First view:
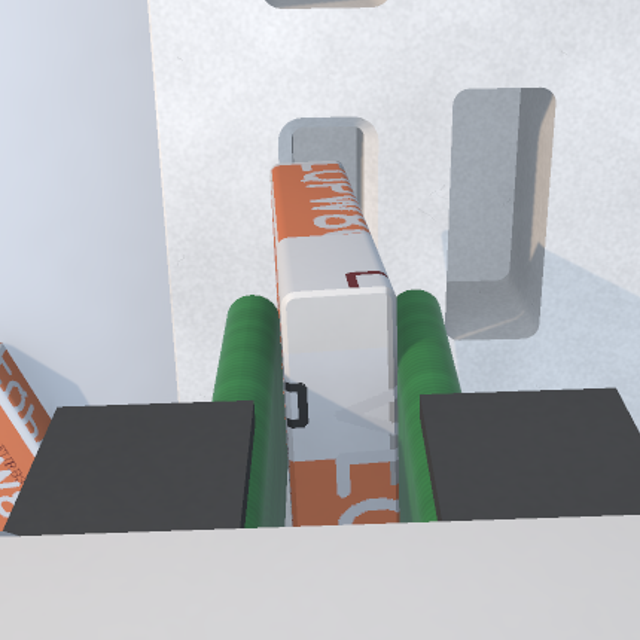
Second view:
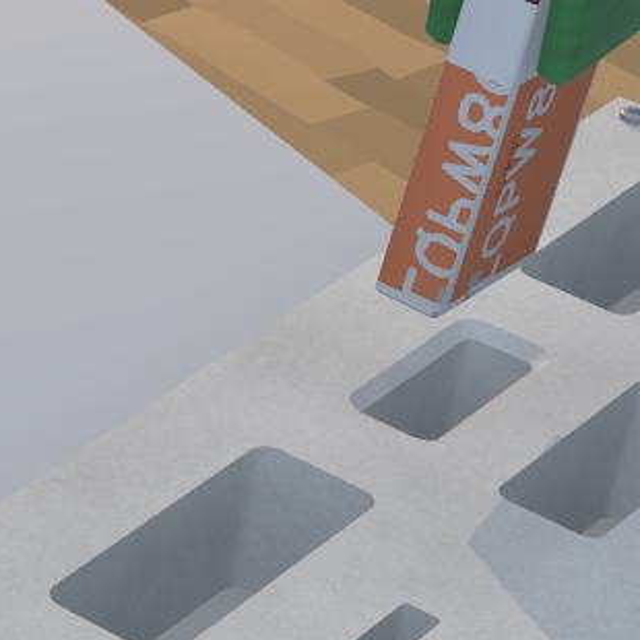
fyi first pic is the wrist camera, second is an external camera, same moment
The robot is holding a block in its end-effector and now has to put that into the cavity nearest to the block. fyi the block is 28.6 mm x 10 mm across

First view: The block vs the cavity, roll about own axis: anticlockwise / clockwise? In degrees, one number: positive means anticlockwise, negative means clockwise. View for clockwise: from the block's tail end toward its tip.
+1
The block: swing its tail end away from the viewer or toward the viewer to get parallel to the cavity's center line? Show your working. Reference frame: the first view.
If it were straight, the block would be seen about 23° from end-on
It's seen about 19° from end-on
Its tail end leans 23 - 19 = 4° toward the viewer, so its tip points away from the viewer
Final answer: away
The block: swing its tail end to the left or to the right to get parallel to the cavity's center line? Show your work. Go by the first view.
Tip at (311, 261)
30 mm back along its center line: (327, 350)
If it were straight, that would be at (314, 369)
The difference has a component of 13.7 px to the right
At about 9.17 px/mm, that's 13.7 / 9.17 = 1.5 mm
Its tail end leans asin(1.5 / 30) = 3° that way, so its tip points to the left
Final answer: left
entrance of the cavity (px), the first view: (329, 223)
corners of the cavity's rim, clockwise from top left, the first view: (291, 131), (365, 129), (364, 309), (295, 311)
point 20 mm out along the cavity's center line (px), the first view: (334, 276)
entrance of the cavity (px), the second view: (451, 378)
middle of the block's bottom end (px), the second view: (454, 273)
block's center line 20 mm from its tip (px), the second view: (497, 141)
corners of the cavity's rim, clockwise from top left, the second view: (359, 402), (471, 323), (540, 354), (429, 435)
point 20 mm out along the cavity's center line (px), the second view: (481, 251)
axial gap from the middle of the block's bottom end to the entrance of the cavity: 15.1 mm
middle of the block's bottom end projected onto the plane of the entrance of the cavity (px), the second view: (432, 369)
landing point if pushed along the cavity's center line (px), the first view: (309, 223)
